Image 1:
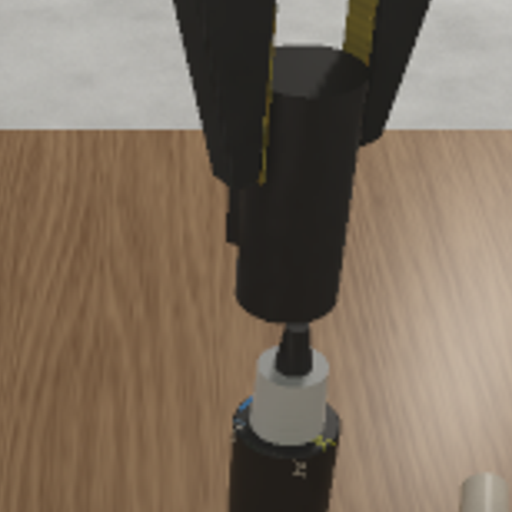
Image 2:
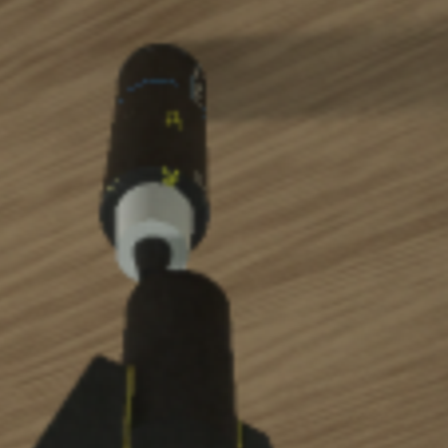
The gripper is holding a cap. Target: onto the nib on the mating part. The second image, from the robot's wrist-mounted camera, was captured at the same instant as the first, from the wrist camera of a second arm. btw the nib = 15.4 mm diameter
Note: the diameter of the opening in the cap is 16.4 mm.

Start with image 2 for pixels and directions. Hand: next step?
Shift the cap 5 mm left and 1 mm closer to the camera. Then slide it straight on.
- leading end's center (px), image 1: (286, 295)
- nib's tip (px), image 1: (297, 325)
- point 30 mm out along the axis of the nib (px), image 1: (314, 173)
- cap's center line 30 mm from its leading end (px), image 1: (302, 131)
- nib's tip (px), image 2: (151, 278)
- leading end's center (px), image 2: (178, 312)
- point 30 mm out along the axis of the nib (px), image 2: (145, 379)
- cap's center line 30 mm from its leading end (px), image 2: (176, 423)
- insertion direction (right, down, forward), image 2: [-0.01, -0.60, 0.80]
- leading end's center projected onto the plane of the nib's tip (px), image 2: (178, 284)
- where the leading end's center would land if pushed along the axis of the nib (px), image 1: (281, 337)

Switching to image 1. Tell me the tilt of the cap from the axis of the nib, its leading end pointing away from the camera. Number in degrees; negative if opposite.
0
